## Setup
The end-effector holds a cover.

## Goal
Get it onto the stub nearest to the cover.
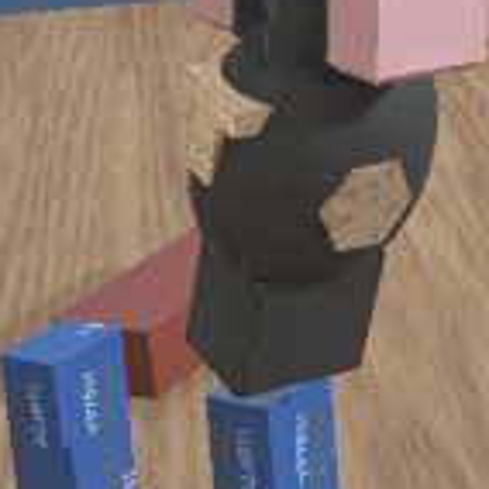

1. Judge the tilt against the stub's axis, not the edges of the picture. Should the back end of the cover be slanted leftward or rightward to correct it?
It should be slanted leftward.
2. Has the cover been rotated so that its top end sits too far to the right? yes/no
yes
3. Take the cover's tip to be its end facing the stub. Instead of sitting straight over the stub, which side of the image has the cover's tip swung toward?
Left
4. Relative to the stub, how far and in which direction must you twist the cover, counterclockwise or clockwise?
Twist it 24° counterclockwise.
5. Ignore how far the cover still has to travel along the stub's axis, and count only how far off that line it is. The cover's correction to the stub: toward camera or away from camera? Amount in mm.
Away from camera, 7.6 mm.
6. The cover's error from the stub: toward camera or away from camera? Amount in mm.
Toward camera, 7.6 mm.
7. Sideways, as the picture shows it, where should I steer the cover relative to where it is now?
Further left
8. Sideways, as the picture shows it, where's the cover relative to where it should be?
Too far right
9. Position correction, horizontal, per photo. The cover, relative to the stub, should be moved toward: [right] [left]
Left
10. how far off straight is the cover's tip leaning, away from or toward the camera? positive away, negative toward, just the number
+15°
